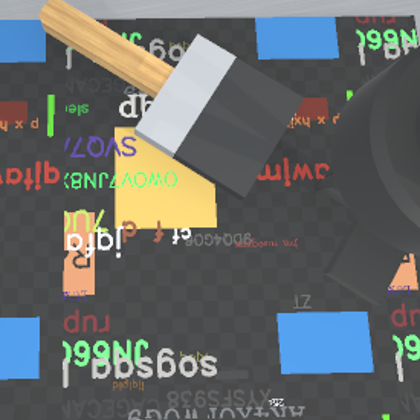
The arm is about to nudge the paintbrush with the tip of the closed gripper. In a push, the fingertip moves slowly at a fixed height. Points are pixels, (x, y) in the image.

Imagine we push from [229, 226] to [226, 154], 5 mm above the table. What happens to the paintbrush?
It slides, and turns counterclockwise by about 15° (seen from above).
